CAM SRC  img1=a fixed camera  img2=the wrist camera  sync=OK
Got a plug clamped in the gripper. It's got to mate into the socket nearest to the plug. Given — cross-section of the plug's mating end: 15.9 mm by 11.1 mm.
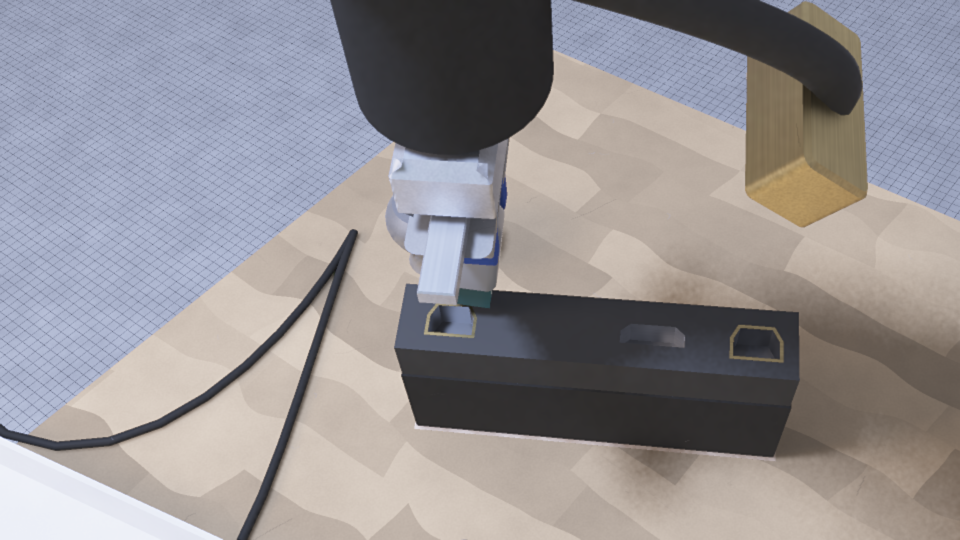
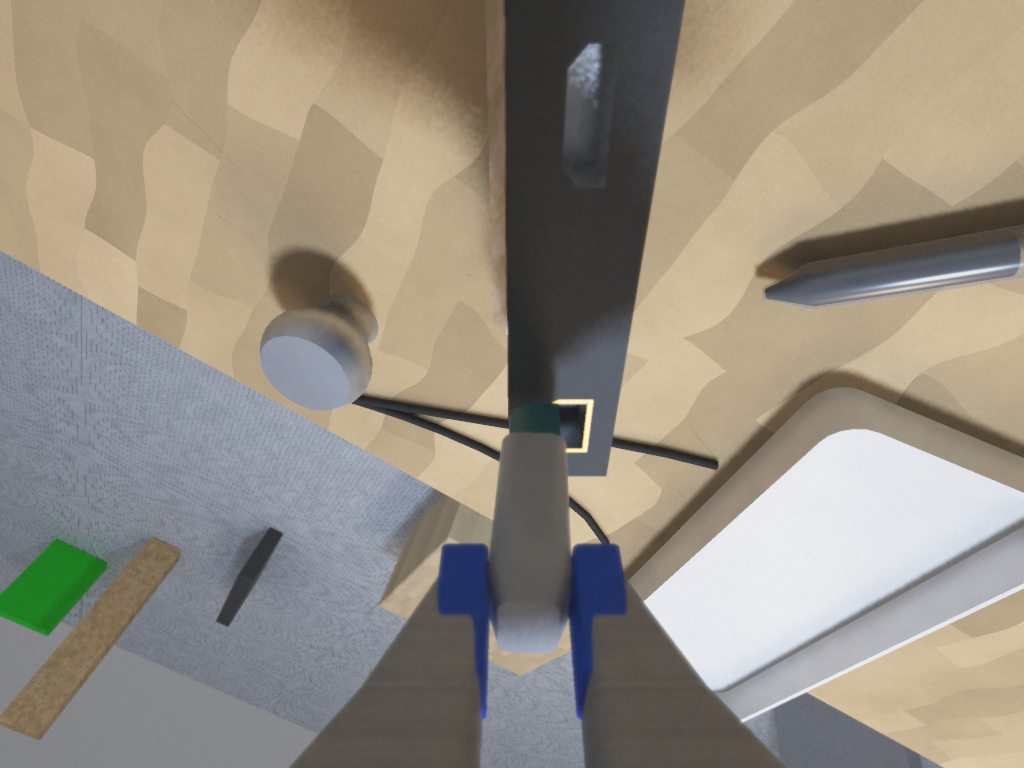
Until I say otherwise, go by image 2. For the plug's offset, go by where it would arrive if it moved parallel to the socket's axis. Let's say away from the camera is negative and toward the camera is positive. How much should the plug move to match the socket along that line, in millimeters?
-7.1 mm
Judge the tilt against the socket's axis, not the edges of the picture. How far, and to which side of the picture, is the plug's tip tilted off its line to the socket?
2.4° to the right
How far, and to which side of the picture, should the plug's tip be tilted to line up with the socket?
2.4° to the left
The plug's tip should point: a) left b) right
a
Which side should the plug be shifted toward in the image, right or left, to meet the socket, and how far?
Right, 7.1 mm
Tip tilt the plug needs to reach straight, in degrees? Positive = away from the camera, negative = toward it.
-7.0°
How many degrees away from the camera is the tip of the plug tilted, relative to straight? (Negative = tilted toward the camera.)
7.0°
